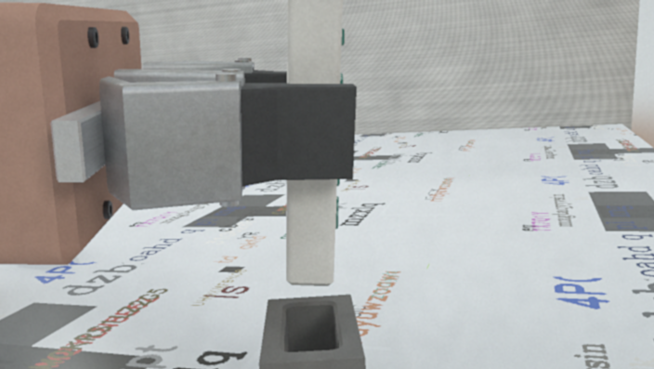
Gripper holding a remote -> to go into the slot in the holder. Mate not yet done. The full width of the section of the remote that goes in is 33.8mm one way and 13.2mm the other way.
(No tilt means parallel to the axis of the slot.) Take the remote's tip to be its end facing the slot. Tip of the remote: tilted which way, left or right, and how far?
5° to the left
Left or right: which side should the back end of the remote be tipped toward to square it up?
Left
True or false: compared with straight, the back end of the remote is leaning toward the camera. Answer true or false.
true
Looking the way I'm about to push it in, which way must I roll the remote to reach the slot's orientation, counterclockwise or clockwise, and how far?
Counterclockwise, 3°.
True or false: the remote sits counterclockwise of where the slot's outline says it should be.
False.
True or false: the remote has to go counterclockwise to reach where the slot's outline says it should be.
True.
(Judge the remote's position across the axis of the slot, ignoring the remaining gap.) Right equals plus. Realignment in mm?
-1.6 mm
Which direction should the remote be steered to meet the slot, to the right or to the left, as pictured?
It should be steered to the left.
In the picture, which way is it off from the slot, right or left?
right
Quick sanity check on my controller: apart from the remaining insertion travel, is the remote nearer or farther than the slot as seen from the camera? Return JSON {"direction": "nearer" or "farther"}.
{"direction": "farther"}
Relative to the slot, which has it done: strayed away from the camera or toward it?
away
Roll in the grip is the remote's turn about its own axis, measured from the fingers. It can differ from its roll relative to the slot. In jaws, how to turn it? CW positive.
-5°
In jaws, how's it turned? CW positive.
+5°
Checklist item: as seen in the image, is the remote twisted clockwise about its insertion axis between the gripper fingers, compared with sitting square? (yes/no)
Yes
